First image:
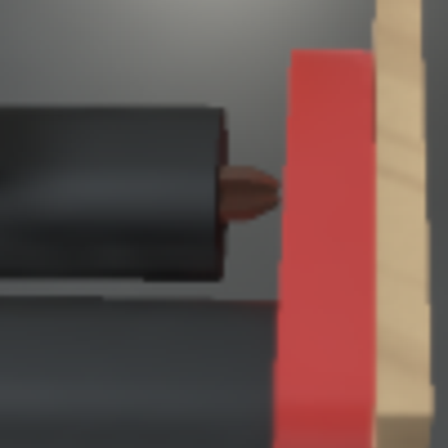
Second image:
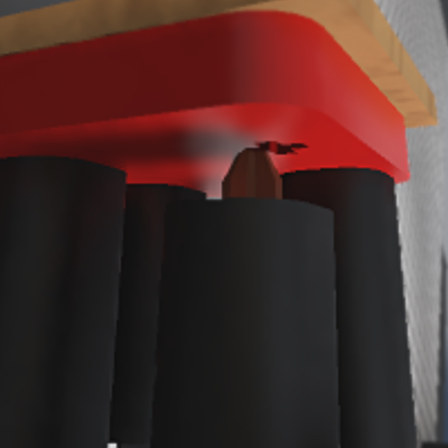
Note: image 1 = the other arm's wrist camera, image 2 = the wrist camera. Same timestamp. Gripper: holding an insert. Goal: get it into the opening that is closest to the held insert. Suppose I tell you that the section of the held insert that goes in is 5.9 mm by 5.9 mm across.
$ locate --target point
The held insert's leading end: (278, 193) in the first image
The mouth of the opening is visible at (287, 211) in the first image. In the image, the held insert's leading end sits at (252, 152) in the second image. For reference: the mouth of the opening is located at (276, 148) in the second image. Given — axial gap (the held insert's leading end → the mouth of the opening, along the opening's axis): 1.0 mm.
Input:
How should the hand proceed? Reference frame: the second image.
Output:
Twist the insert 2.1 degrees clockwise, as seen from its back end. Move the insert 2.4 mm right and 2.6 mm farther from the camera. Then guide it straight in.
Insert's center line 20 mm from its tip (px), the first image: (75, 192)
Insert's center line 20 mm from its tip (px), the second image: (248, 375)
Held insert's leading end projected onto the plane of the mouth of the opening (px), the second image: (252, 142)
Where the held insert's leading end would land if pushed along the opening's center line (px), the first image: (288, 193)
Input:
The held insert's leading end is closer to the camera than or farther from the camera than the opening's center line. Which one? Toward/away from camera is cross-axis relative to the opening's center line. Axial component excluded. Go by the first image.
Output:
Farther
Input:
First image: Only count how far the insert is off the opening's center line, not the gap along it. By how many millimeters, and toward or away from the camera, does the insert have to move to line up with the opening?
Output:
3.1 mm toward the camera.
